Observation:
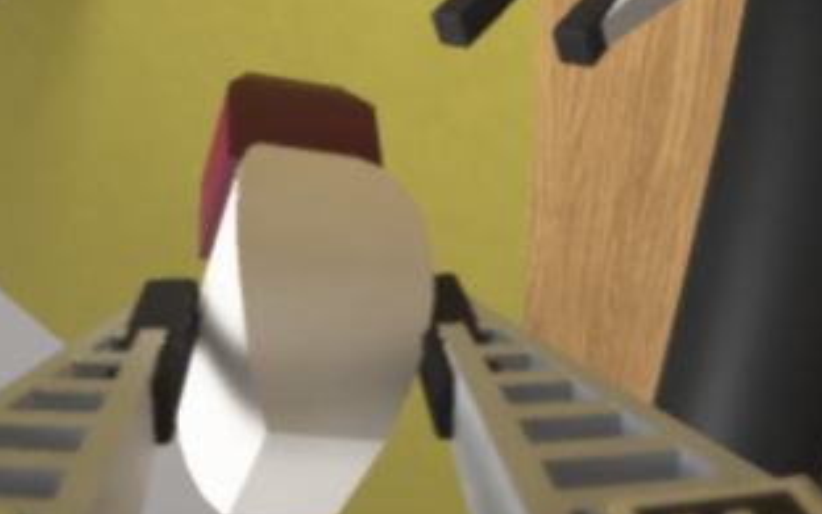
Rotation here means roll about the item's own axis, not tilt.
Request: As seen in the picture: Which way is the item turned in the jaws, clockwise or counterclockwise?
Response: Clockwise

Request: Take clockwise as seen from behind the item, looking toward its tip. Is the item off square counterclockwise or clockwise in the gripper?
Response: Clockwise
